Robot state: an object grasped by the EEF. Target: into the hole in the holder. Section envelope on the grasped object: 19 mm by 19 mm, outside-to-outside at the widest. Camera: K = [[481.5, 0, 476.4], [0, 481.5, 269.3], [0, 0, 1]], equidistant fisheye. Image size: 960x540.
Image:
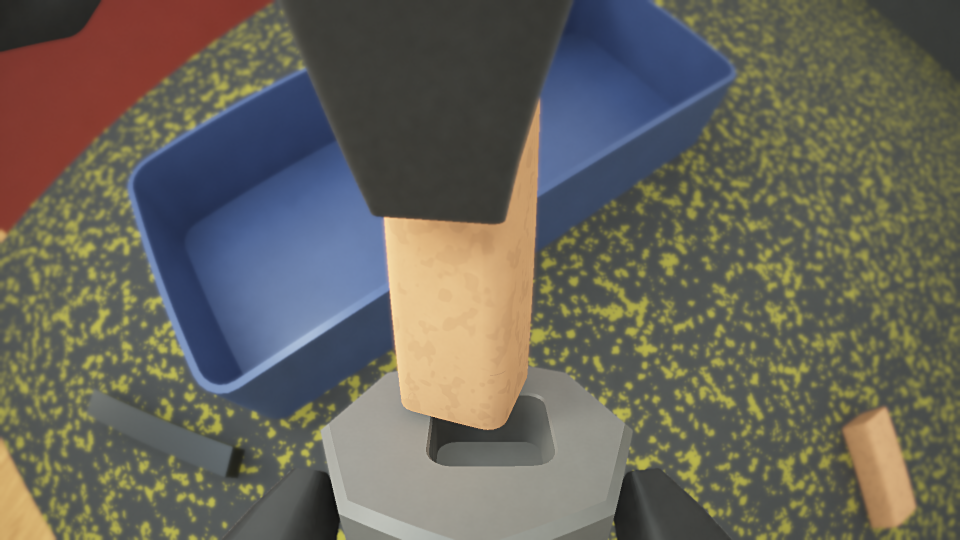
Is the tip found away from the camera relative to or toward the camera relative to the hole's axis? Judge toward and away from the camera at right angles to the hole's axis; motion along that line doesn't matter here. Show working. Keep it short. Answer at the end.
Tip at (466, 389), hole at (491, 425)
Gap along the axis ≈ 1.7 mm
Pushed straight in, it lands at (466, 396)
Its miss has a component of 29.0 px away from the camera
Scale that way ≈ 3.27 px/mm
Offset = 29.0 / 3.27 = 8.9 mm
So: away

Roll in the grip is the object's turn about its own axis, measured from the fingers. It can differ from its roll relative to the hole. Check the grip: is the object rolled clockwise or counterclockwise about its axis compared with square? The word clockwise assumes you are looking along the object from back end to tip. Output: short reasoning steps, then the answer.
Across its tip, its midline runs from (421, 378) to (514, 399)
Square in the fingers, that would run from (417, 385) to (516, 391)
So it's rolled about 14° clockwise
So: clockwise

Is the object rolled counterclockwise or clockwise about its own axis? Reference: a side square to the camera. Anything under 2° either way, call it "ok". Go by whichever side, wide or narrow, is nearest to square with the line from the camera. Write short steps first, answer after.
Across its tip, its midline runs from (421, 378) to (514, 399)
Square to the camera, that would run from (416, 389) to (516, 387)
So it's rolled about 22° clockwise
So: clockwise

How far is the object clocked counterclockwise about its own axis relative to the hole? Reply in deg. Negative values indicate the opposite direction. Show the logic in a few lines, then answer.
Across its tip, its midline runs from (421, 378) to (514, 399)
Matched to the hole, that would run from (416, 388) to (516, 388)
So it's rolled about 20° clockwise
So: -20

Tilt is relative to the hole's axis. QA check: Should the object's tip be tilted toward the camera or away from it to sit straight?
The tip should be tilted 6° toward the camera.

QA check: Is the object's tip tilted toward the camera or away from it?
The tip is tilted 6° away from the camera.

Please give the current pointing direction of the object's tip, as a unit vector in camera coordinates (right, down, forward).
[0.00, 0.91, 0.41]

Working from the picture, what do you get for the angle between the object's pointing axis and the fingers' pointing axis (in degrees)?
5°

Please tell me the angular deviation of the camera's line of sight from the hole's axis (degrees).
53°

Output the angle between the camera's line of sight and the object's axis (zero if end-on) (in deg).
51°

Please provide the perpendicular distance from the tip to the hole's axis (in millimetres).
9.8 mm
